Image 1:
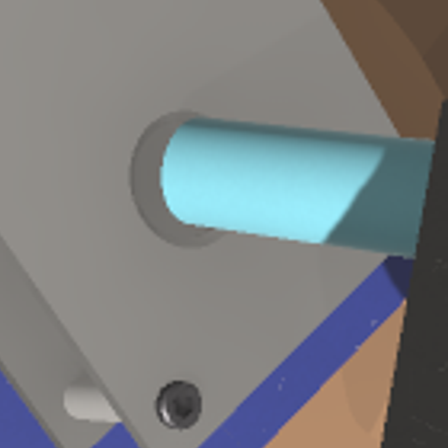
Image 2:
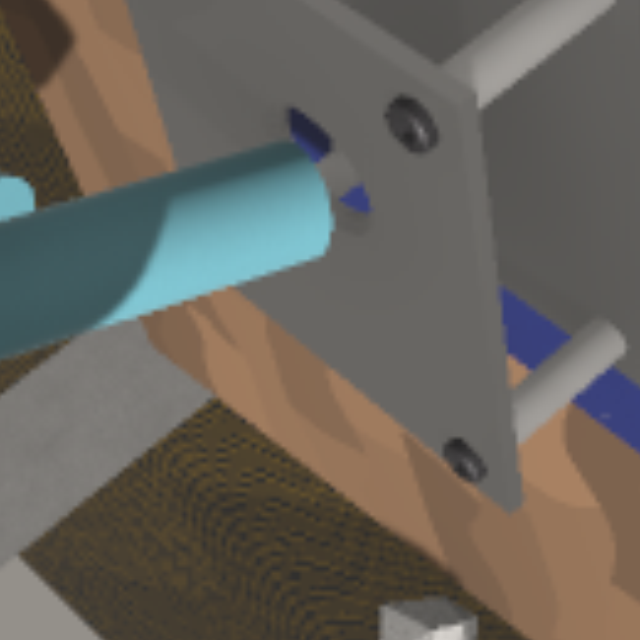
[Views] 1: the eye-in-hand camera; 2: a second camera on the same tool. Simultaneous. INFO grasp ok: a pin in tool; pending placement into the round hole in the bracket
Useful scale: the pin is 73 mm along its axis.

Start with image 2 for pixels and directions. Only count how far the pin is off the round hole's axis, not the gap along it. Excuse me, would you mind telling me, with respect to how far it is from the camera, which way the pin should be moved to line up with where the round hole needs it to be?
Nearer the camera
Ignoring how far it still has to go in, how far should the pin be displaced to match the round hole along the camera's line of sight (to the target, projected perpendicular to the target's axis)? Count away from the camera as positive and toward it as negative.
-1 mm
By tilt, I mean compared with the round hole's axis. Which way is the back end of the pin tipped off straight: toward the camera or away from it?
The back end is tipped toward the camera.
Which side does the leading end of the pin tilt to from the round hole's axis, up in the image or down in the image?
Down
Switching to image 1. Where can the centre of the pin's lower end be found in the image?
[197, 170]
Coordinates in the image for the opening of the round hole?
[189, 179]
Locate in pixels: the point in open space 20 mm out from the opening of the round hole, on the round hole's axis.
[296, 163]
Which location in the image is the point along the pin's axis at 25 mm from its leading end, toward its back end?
[389, 195]
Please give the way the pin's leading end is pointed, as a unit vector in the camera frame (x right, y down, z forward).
[-0.81, -0.12, 0.58]
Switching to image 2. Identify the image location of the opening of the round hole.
[317, 169]
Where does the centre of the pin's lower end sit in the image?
[297, 199]
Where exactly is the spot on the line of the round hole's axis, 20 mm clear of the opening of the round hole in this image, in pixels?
[157, 292]
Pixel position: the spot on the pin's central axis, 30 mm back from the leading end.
[13, 286]
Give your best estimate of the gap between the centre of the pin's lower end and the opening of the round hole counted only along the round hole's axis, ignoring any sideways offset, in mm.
3 mm
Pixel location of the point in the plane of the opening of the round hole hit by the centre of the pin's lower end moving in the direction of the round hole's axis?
[321, 180]
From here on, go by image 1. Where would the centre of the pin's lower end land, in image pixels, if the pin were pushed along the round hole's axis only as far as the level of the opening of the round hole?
[181, 173]
